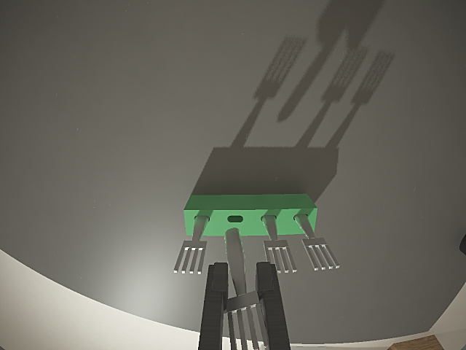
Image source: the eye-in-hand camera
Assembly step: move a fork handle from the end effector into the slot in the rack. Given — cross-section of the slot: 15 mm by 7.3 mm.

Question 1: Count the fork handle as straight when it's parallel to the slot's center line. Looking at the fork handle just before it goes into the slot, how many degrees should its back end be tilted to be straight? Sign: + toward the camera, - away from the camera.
+1.6°
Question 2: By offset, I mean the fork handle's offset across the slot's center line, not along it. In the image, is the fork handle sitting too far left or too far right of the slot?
Left
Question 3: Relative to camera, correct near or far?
Far
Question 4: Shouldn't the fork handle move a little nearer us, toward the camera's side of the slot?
No
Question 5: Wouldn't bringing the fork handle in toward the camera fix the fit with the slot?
No
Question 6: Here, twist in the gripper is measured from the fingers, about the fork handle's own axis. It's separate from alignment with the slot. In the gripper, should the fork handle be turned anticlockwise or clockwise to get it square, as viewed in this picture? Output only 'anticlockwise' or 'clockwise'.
clockwise
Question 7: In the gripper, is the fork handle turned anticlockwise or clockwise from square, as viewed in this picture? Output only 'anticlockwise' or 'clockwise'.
anticlockwise
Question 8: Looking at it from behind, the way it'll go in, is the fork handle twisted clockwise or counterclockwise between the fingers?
counterclockwise
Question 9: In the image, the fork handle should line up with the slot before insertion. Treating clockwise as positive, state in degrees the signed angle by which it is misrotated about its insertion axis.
-19.3°
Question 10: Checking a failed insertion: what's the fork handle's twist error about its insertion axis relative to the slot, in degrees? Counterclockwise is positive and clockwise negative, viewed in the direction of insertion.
19.3°
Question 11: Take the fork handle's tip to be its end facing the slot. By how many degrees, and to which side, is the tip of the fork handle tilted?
5.5° to the left
